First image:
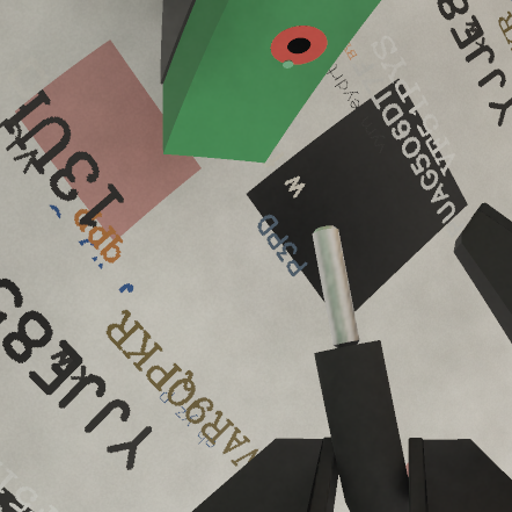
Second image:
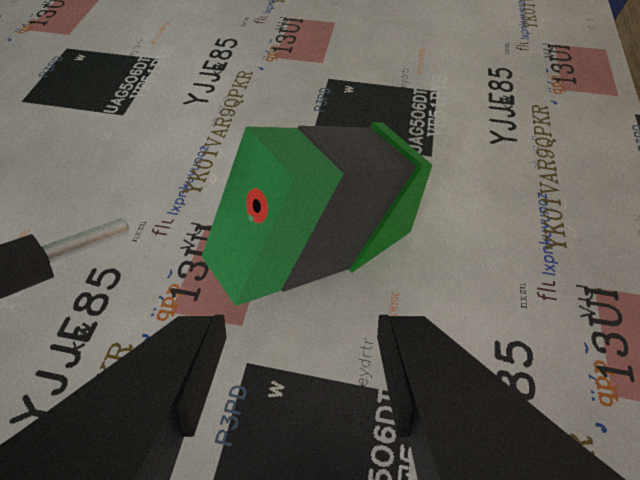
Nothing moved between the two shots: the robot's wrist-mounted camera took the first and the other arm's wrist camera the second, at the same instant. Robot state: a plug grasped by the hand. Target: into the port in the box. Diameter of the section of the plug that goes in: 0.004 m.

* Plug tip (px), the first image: [324, 228]
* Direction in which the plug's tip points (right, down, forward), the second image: [0.68, -0.38, 0.62]

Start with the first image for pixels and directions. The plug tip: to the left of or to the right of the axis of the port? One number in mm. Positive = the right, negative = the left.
-1.0

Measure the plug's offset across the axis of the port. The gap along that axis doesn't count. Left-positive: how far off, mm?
1.0 mm
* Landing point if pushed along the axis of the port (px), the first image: [293, 47]
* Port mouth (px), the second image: [256, 205]

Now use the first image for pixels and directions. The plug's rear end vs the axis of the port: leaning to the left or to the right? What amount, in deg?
0°
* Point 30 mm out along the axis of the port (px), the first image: [322, 182]

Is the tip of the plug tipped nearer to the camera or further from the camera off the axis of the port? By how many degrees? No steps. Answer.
13° nearer
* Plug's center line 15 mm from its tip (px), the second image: [57, 250]
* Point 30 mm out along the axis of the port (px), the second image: [159, 219]
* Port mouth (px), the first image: [299, 45]
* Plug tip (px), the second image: [126, 225]
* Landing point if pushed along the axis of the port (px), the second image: [254, 206]

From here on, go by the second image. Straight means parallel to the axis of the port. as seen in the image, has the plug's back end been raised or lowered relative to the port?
it's been lowered.

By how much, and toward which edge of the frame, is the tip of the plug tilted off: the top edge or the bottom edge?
12° toward the top edge
